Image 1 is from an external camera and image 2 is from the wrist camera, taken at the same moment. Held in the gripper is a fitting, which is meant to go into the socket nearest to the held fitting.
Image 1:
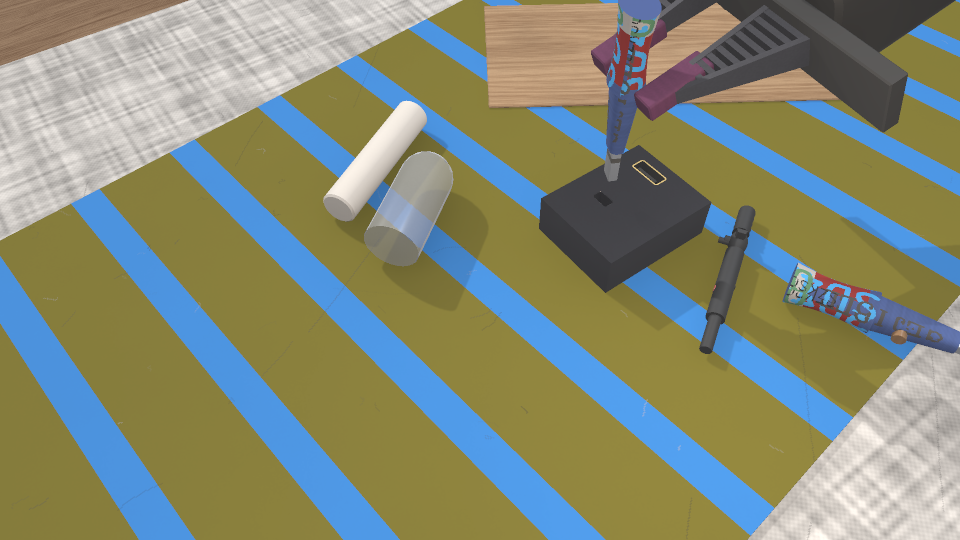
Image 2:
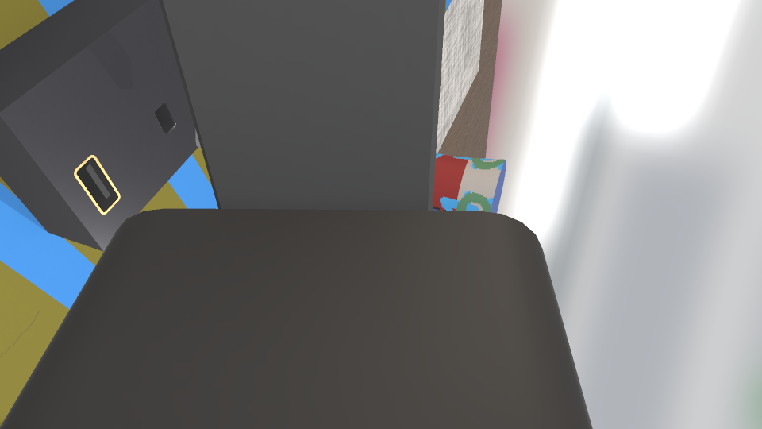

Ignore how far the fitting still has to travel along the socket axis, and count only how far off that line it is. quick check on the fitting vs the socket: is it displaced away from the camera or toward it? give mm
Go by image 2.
toward the camera, 1 mm
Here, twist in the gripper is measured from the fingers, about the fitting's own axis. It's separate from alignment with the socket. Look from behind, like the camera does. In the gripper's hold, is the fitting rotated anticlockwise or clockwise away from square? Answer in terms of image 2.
It's rotated clockwise by 18 degrees.
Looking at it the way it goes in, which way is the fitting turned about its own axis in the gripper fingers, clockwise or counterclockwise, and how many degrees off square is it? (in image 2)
18° clockwise
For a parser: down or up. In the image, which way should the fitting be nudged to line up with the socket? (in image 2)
up
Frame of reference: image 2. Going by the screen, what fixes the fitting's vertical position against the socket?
Bring it higher
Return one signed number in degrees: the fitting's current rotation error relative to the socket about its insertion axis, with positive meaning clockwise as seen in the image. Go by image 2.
27
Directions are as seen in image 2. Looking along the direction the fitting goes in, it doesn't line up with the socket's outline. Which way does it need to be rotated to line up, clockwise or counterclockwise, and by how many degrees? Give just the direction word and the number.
counterclockwise 27
